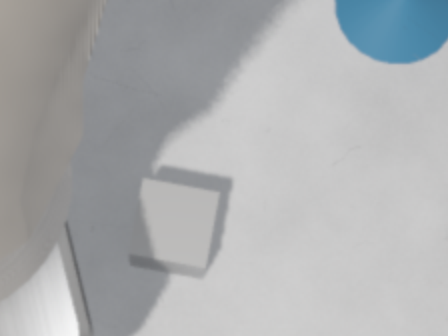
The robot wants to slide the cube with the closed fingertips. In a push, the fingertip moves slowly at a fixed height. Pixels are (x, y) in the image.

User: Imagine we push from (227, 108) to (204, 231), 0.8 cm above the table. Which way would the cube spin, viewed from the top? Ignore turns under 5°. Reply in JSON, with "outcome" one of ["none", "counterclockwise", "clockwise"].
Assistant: {"outcome": "clockwise"}
